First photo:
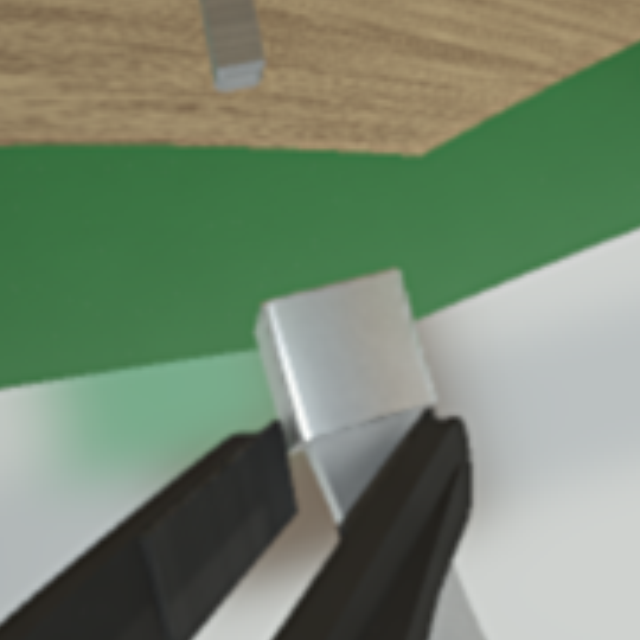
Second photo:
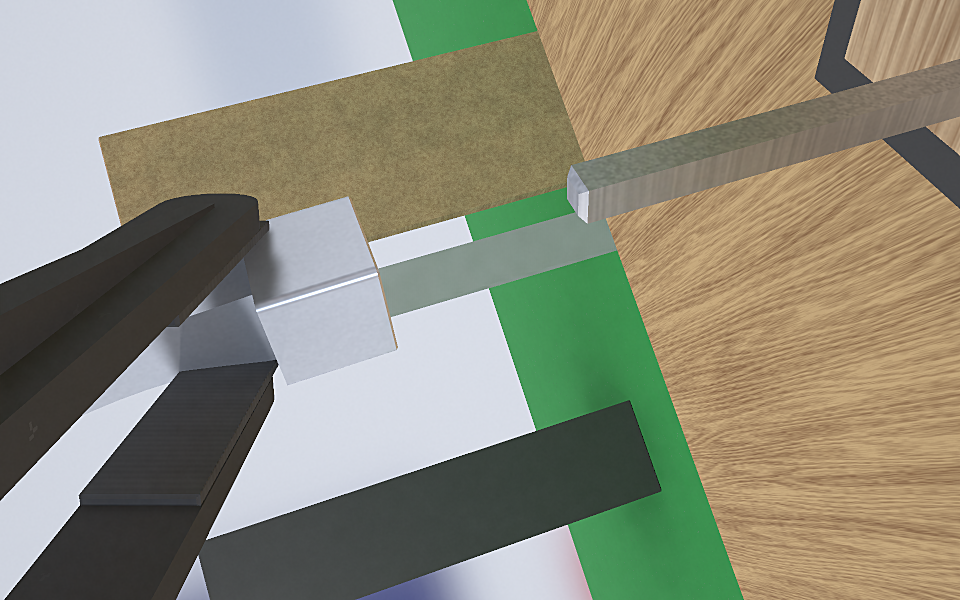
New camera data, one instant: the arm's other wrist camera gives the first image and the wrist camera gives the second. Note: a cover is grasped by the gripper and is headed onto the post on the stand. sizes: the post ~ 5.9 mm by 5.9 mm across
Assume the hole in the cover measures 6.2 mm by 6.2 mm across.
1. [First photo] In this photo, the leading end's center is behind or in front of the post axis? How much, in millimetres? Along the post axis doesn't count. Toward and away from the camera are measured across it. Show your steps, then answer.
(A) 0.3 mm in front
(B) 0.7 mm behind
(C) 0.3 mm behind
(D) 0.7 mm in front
The first photo: leading end at [323, 300], post at [241, 82]
The second photo: leading end at [374, 273], post at [572, 196]
Let g be the gap along the axis, d the offset away from the first photo's camera, and s the offset to the right in the first photo
s ≈ 3.8 mm
In the first photo it looks 26.4 mm out along the axis: 0.91 g + 0.4 d - 0.01 s = 26.4
In the second photo it looks 2.7 mm across the axis (down is positive): -0.57 d + 0.82 s = 2.7
Solving: g = 28.7 mm, d = 0.7 mm
Answer: B

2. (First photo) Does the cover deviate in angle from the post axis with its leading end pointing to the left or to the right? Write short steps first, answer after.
Leading end at [323, 300]
10 mm back along its center line: [346, 383]
If it were straight, that would be at [344, 384]
The difference has a component of 2.4 px to the right
At about 8.73 px/mm, that's 2.4 / 8.73 = 0.3 mm
Its tail end leans asin(0.3 / 10) = 2° that way, so its leading end points to the left
Answer: left

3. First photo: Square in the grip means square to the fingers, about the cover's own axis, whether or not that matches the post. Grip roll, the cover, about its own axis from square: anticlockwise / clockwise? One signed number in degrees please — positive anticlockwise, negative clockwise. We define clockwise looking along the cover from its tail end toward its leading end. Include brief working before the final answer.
Across its leading end, its midline runs from [256, 318] to [388, 283]
Square in the fingers, that would run from [261, 322] to [386, 277]
So it's rolled about 26° clockwise
Answer: -26

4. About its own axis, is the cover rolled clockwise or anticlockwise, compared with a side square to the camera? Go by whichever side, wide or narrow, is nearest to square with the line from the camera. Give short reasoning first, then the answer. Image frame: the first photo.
Across its leading end, its midline runs from [256, 318] to [388, 283]
Square to the camera, that would run from [257, 320] to [389, 280]
So it's rolled about 10° clockwise
Answer: clockwise
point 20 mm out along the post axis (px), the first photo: [274, 237]
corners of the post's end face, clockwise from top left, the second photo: [567, 177], [578, 194], [577, 215], [566, 198]
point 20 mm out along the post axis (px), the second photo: [432, 235]
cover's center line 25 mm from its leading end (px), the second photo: [188, 330]
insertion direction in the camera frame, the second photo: [0.94, -0.28, 0.18]
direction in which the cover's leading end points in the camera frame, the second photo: [0.94, -0.30, 0.16]
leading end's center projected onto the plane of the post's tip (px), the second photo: [571, 216]
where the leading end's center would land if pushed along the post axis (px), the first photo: [272, 76]
